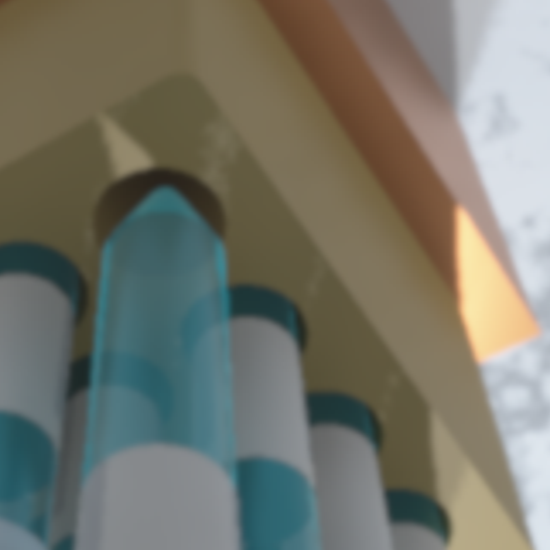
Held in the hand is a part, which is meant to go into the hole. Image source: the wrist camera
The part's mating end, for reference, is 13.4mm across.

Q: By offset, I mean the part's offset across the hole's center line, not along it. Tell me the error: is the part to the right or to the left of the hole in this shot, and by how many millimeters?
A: To the right, 1 millimeter
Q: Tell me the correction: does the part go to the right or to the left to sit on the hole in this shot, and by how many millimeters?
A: To the left, 1 millimeter
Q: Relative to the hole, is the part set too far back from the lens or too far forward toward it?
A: Too far forward toward the lens, 7 mm.
